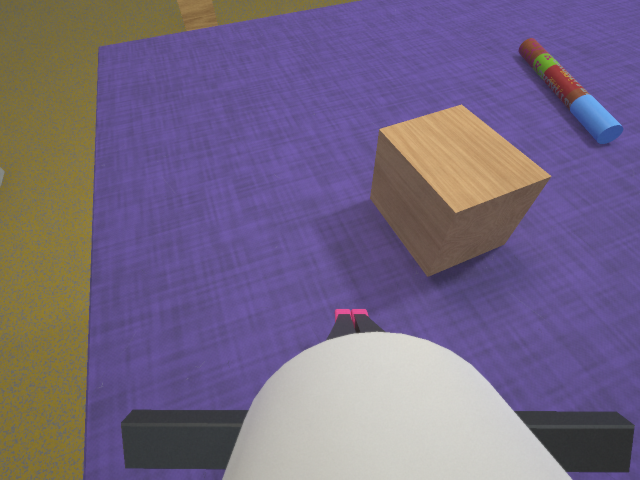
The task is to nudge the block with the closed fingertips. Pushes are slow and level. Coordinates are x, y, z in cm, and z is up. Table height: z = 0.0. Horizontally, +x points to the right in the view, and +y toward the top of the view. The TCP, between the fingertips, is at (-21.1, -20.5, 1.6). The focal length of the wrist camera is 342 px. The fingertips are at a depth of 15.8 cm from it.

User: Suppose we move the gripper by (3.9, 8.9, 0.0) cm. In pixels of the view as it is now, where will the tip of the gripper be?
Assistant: (405, 186)

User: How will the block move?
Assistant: It slides, and turns clockwise by about 20° (seen from above).
